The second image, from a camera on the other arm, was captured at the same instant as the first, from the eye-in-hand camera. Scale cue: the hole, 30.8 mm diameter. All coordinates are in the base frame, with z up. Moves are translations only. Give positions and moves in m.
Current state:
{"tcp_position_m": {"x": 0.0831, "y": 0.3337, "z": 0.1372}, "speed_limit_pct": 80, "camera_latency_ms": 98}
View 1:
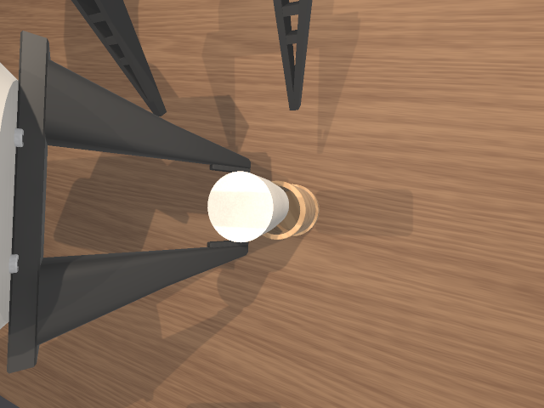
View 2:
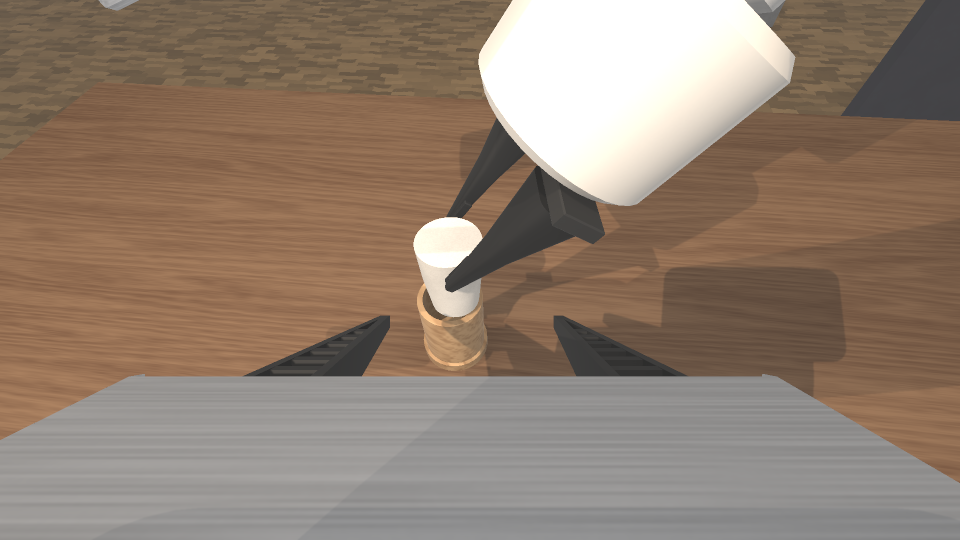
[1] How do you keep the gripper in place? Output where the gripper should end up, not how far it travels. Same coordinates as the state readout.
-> {"x": 0.0831, "y": 0.3337, "z": 0.1372}
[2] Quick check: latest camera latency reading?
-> 98 ms
